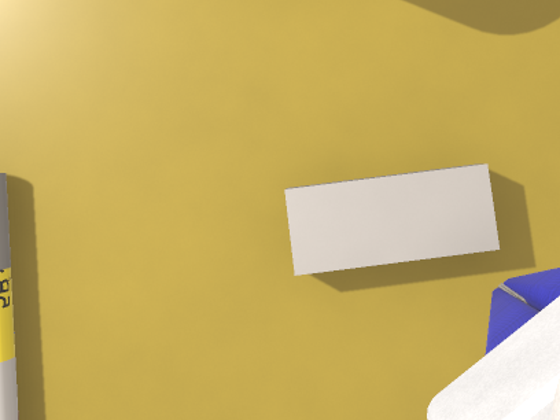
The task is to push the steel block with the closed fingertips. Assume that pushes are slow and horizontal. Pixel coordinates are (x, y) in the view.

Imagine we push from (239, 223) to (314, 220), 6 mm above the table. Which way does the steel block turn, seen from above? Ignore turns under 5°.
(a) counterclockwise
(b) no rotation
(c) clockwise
b
